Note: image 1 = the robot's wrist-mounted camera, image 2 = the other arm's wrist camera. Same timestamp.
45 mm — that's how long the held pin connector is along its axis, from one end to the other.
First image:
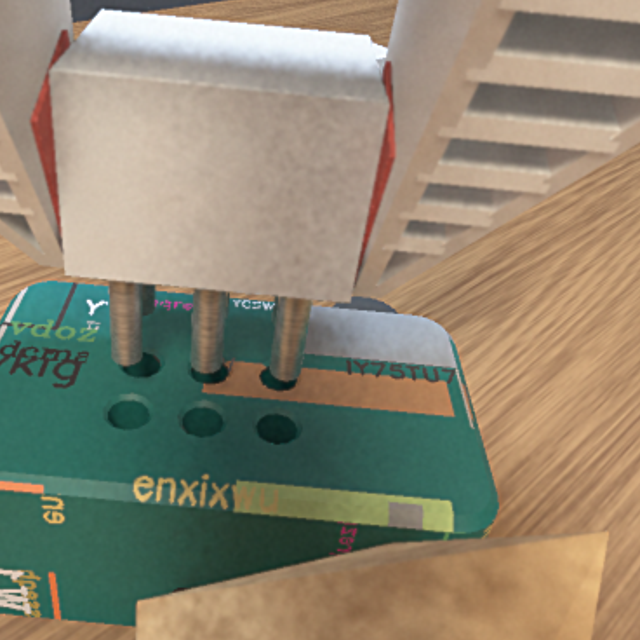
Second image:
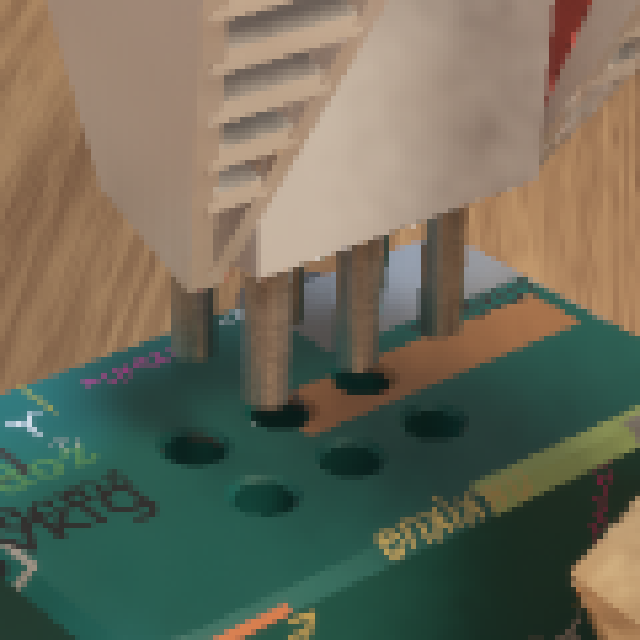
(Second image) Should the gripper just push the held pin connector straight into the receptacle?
Yes. It's lined up and straight, so slide it straight in.
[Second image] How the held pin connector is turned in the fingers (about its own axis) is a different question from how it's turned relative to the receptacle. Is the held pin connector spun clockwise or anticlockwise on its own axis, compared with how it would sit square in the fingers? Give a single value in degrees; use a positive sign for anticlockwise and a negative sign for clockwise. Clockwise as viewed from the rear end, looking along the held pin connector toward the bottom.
0
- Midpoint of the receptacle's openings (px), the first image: x=206, y=392
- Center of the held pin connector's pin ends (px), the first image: x=210, y=337
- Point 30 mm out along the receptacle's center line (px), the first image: x=216, y=239
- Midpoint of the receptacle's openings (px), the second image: x=315, y=433
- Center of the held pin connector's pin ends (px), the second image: x=318, y=338
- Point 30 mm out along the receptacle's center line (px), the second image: x=323, y=183
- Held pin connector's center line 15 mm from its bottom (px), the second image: x=322, y=210
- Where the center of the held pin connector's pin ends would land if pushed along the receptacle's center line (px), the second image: x=315, y=433
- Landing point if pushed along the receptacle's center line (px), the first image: x=206, y=392
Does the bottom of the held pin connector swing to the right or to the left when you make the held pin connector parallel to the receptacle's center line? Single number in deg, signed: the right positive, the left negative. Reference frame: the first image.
0
